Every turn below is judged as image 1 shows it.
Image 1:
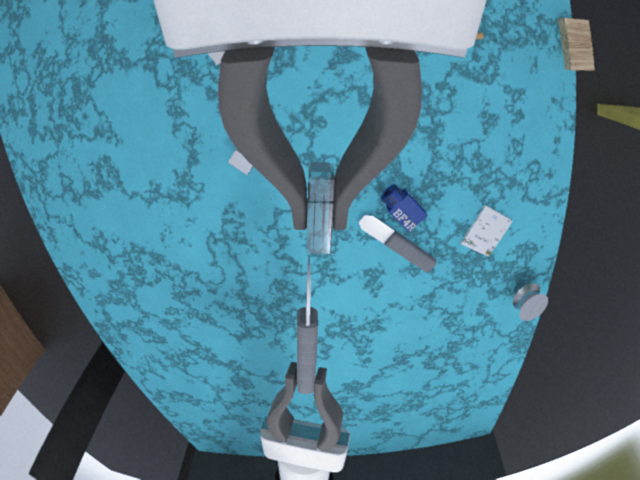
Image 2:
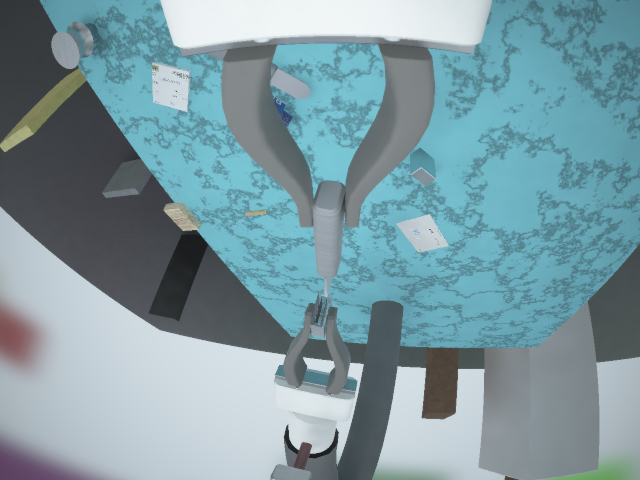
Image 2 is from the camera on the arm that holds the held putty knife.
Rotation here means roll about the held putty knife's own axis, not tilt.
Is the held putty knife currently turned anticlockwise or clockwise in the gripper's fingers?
Anticlockwise
